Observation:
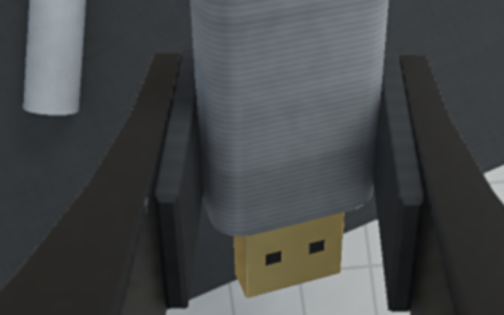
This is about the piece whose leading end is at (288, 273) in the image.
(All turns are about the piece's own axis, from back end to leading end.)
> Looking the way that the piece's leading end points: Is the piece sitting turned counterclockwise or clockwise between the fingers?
Counterclockwise
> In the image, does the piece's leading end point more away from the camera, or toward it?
Away
